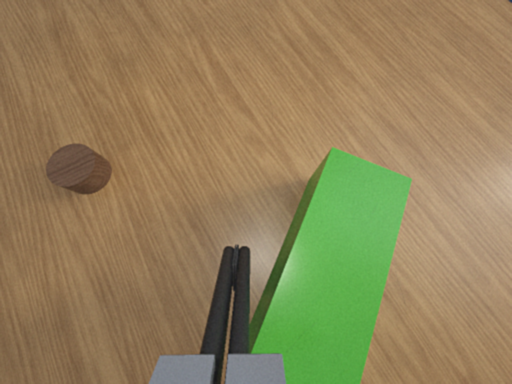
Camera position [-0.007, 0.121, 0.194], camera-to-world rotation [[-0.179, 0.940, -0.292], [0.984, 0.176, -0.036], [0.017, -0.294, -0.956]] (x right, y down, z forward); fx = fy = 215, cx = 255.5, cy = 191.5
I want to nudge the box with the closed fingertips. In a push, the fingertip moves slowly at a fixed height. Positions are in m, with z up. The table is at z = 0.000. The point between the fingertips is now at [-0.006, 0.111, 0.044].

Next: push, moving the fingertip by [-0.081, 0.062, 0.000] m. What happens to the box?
It slides, and turns clockwise by about 15° (seen from above).
